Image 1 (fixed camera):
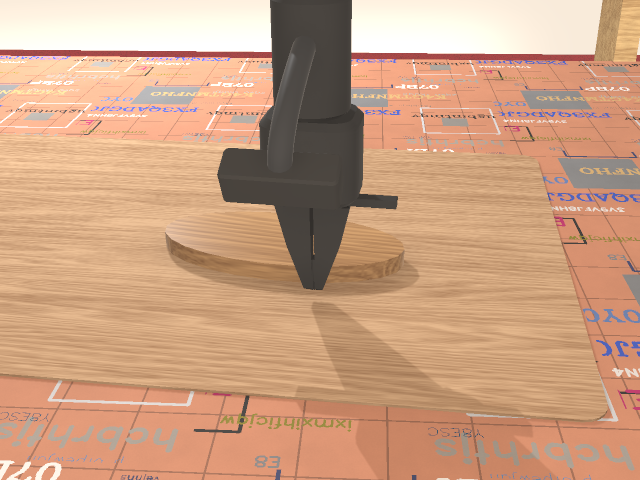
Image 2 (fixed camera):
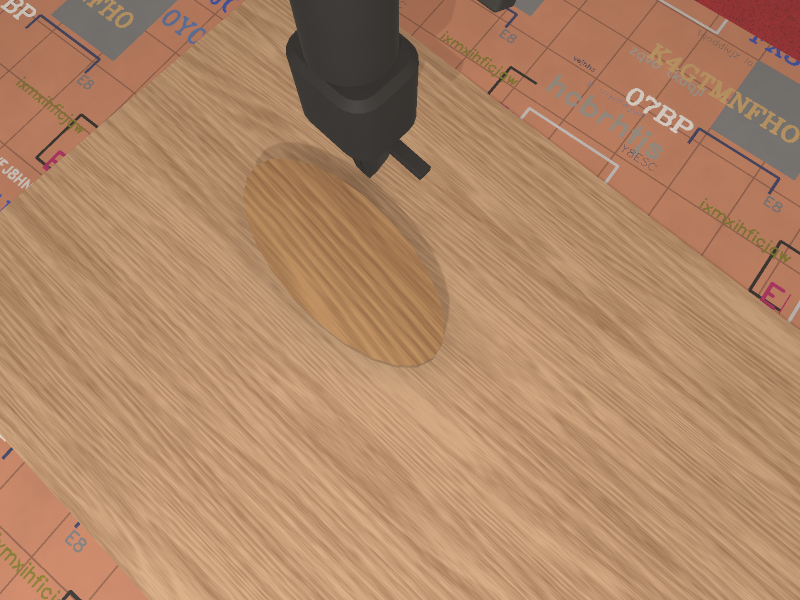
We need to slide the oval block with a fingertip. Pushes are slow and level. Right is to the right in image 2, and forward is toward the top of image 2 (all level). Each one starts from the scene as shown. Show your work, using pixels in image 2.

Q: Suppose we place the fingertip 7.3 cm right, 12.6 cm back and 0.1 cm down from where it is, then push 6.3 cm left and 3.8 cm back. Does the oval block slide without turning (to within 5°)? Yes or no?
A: Center of mass: (341, 259)
Path: (468, 333) to (378, 389)
Looking along the push, its line passes 9.4 cm left of the center of mass.
Pushing on the left turns it clockwise.
Answer: No

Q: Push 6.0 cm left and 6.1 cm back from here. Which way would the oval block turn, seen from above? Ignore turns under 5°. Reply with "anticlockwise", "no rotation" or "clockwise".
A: Center of mass: (341, 259)
Path: (367, 169) to (283, 245)
Looking along the push, its line passes 3.8 cm right of the center of mass.
Pushing on the right turns it counterclockwise.
Answer: anticlockwise

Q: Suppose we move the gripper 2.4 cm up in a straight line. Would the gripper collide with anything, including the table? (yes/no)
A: Path of the gripper's tip: (367, 169) to (364, 153)
Height above the table: 0.8 cm to 3.1 cm
Nothing is in the way.
Answer: no

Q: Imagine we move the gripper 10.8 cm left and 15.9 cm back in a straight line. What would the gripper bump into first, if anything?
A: Path of the gripper's tip: (367, 169) to (205, 381)
Height above the table: 0.8 cm to 0.8 cm
After 1.6 cm, a finger hits the oval block at (358, 193).
Answer: The oval block

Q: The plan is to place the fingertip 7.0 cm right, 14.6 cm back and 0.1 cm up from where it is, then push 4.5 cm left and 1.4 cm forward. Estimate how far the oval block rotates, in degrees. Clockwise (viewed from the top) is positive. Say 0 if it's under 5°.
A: Center of mass: (341, 259)
Path: (465, 361) to (400, 342)
Looking along the push, its line passes 4.5 cm left of the center of mass.
Pushing on the left turns it clockwise.
Answer: 9
